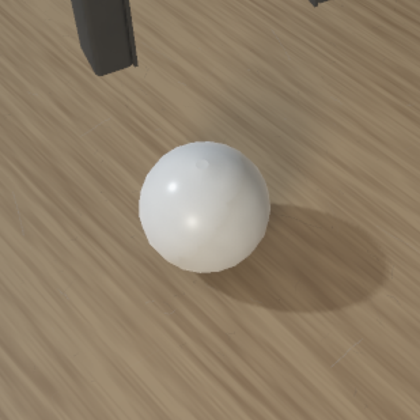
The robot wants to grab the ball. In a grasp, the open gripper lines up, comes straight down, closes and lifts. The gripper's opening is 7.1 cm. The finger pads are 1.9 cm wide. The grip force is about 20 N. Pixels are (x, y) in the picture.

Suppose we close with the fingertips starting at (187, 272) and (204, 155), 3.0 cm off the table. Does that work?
Yes
